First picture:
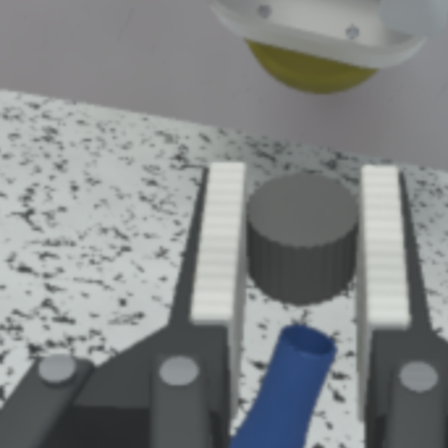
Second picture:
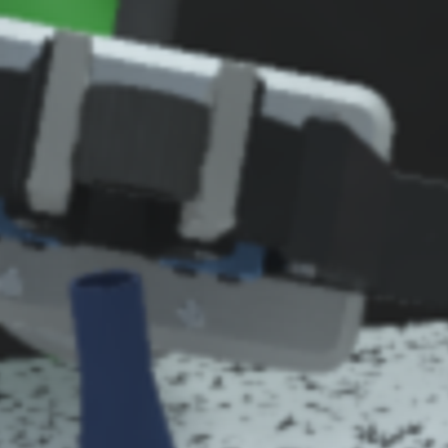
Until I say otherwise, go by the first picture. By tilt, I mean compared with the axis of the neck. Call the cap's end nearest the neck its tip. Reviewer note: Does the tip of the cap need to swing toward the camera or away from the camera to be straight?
The tip needs to swing 21° toward the camera.

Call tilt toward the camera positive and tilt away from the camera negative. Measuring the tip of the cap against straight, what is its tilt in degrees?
-21°

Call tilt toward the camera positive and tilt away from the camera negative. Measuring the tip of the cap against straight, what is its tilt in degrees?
-21°

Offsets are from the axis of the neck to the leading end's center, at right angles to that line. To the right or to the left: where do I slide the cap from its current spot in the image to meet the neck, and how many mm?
To the right, 5.3 mm

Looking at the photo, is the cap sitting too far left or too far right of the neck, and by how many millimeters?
Too far left, 5.3 mm

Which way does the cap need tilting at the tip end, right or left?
Left

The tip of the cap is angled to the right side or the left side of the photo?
It is angled to the right side.

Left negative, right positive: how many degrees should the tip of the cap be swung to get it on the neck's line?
-13°
